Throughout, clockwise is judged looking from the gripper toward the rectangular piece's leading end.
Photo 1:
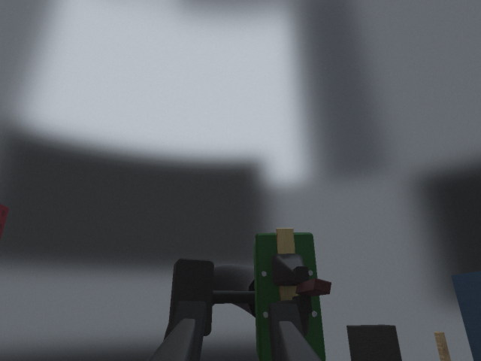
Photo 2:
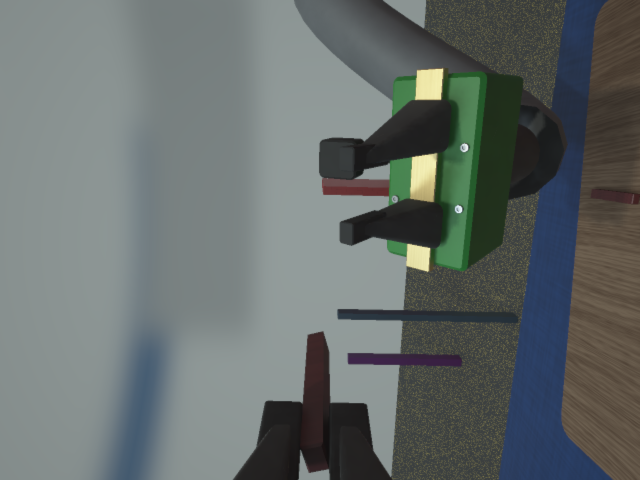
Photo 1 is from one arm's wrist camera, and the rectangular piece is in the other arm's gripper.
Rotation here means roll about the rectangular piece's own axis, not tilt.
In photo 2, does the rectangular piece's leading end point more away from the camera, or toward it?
away
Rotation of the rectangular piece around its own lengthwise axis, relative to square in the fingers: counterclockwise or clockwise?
counterclockwise
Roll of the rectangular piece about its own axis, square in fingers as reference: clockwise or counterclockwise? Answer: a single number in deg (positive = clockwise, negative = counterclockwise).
-16
